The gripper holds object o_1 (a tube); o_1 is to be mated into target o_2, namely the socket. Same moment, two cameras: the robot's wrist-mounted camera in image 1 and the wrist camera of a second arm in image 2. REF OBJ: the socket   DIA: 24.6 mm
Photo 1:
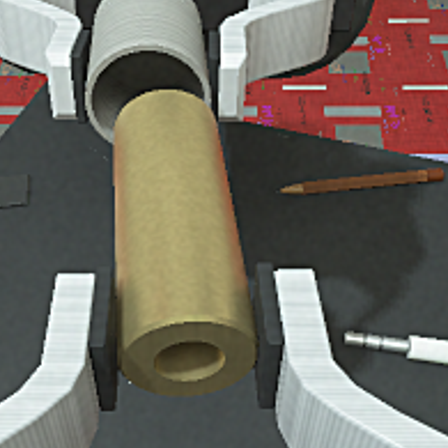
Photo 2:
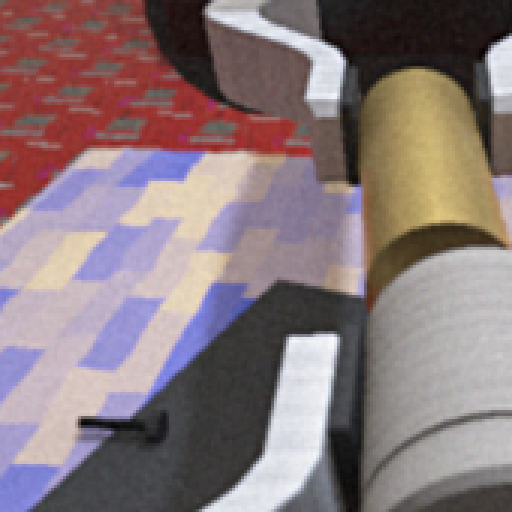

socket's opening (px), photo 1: (148, 102)
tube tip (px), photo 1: (165, 134)
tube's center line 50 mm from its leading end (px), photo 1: (186, 335)
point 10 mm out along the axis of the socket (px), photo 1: (148, 129)
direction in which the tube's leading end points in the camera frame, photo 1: [-0.07, -0.73, 0.68]
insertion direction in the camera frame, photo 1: [-0.03, -0.71, 0.71]
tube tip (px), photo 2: (443, 289)
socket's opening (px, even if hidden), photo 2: (476, 337)
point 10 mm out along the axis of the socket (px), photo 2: (469, 289)
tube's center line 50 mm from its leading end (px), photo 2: (418, 134)
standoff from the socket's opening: 11.0 mm
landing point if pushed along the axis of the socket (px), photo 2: (448, 342)
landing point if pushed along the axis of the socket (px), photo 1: (164, 104)
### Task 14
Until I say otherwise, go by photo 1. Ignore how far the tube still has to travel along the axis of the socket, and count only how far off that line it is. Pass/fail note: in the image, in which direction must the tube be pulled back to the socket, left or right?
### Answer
Left
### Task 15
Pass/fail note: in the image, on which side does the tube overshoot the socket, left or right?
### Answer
Right
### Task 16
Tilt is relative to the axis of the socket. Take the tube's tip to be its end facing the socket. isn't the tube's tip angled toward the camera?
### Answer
yes
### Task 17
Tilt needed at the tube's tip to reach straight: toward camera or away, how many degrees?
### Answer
Away, 2°
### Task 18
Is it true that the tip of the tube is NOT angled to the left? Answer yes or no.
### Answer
no
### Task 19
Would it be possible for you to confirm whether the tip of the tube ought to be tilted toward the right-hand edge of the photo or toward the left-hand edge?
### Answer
It ought to be tilted toward the right-hand edge.
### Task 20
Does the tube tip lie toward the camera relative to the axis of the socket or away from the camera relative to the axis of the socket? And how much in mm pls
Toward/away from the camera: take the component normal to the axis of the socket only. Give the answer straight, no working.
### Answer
away, 0.5 mm
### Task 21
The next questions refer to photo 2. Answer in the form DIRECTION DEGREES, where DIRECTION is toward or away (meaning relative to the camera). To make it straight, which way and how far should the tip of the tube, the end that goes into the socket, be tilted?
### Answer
away 2
